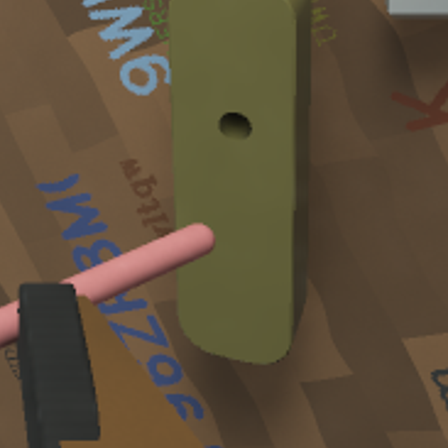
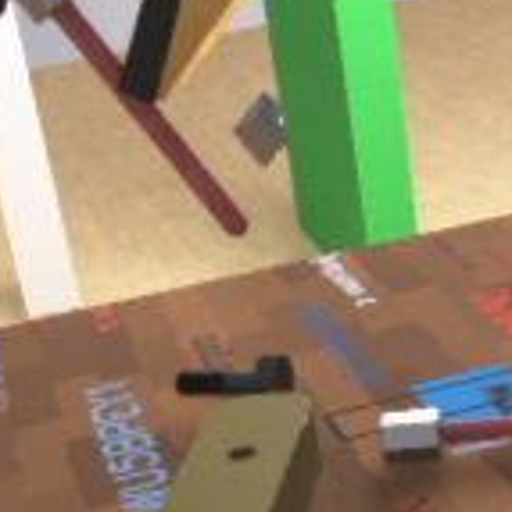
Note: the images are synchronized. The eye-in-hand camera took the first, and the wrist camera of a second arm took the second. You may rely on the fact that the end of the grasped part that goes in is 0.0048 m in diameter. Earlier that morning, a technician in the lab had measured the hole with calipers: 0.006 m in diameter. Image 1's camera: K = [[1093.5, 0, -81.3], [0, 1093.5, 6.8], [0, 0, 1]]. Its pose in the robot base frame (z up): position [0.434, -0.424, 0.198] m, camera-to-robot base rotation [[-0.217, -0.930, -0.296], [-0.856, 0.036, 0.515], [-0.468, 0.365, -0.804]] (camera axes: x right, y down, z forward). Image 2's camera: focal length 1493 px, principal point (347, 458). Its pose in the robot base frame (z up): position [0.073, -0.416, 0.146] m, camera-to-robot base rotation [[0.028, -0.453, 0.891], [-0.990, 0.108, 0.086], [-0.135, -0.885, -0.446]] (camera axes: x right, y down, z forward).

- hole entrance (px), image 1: (235, 126)
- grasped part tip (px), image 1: (210, 234)
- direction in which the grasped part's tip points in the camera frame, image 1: [0.86, -0.23, 0.46]
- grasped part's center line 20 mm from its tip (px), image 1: (104, 281)
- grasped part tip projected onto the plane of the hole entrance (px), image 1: (272, 104)
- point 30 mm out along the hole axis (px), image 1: (191, 209)

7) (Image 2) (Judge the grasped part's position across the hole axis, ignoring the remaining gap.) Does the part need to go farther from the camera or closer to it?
Closer to the camera, by 3.4 mm.

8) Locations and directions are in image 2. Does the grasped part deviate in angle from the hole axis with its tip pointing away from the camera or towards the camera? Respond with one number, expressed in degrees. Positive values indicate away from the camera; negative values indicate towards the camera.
-12

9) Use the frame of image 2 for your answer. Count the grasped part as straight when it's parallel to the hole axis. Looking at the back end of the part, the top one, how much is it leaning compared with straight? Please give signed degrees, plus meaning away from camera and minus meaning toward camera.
+12°
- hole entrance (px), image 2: (242, 453)
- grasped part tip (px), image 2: (243, 234)
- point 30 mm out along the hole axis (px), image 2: (216, 316)
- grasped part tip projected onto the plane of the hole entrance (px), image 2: (279, 439)

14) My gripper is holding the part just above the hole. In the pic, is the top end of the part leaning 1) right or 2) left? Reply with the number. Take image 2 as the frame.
2
